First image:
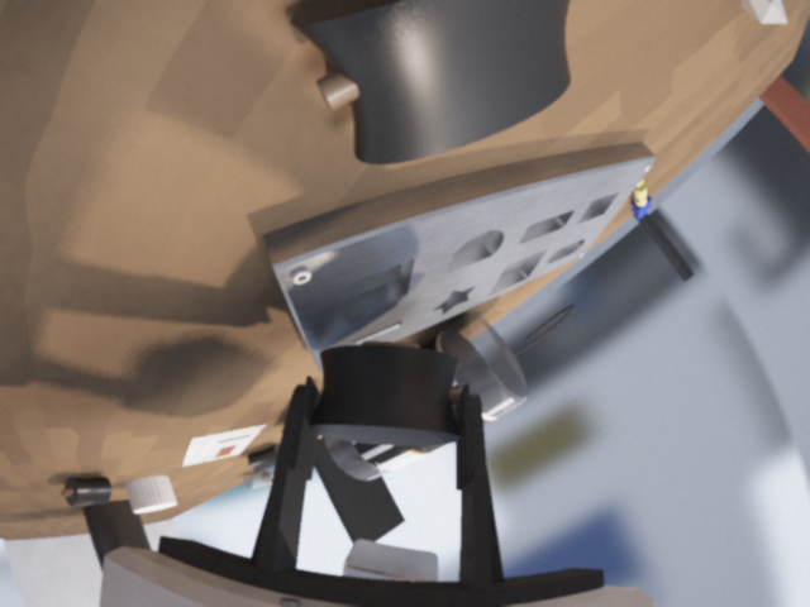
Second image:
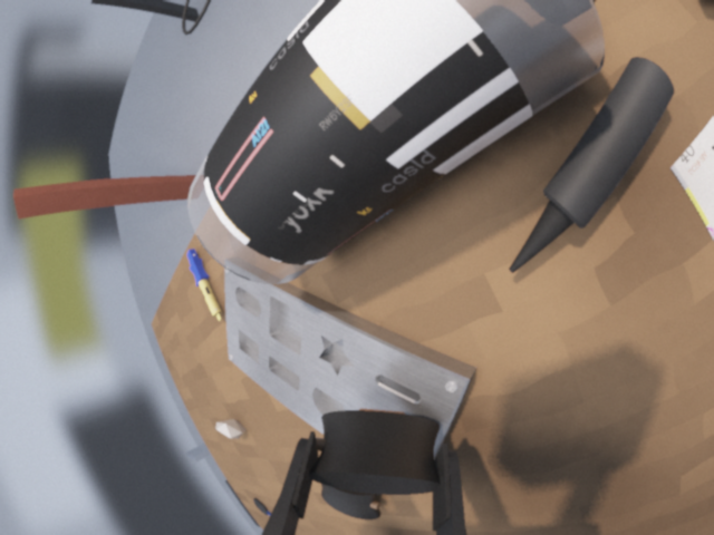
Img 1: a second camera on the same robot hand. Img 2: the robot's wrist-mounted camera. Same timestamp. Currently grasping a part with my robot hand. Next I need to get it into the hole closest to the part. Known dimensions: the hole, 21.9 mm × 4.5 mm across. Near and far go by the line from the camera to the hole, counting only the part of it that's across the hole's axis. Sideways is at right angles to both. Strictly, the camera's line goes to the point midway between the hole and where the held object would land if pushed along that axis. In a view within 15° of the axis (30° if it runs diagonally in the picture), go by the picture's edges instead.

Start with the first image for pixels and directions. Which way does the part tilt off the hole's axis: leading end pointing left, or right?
Right

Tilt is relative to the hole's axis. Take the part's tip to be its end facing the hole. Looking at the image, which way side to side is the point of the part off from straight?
Right

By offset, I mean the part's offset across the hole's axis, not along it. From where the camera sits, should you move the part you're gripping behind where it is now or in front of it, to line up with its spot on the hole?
Behind

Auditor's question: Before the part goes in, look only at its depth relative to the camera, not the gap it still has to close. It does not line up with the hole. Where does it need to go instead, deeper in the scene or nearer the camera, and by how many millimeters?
Deeper in the scene, 8.1 mm

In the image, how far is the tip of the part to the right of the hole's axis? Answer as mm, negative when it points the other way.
2.3

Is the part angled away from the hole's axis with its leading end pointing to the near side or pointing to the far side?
Far side

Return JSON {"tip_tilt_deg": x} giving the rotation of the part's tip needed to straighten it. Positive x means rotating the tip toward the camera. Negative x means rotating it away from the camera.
{"tip_tilt_deg": 18}
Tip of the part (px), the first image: [390, 344]
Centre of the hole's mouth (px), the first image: [377, 333]
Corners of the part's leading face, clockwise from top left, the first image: [362, 340], [417, 343], [417, 348], [363, 345]
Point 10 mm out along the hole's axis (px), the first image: [388, 355]
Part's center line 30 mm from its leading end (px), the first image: [384, 423]
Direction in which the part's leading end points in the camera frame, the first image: [0.05, -0.77, 0.64]
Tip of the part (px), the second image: [382, 412]
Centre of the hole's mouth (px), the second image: [397, 389]
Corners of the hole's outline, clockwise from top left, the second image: [378, 374], [420, 395], [417, 403], [376, 382]
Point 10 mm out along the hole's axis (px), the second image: [385, 400]
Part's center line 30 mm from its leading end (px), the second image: [376, 474]
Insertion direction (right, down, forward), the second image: [0.59, -0.16, 0.79]
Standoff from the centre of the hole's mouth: 9.0 mm
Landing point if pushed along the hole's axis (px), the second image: [392, 402]
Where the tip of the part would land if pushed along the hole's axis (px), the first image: [379, 323]

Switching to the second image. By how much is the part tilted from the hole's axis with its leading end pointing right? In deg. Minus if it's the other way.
-32
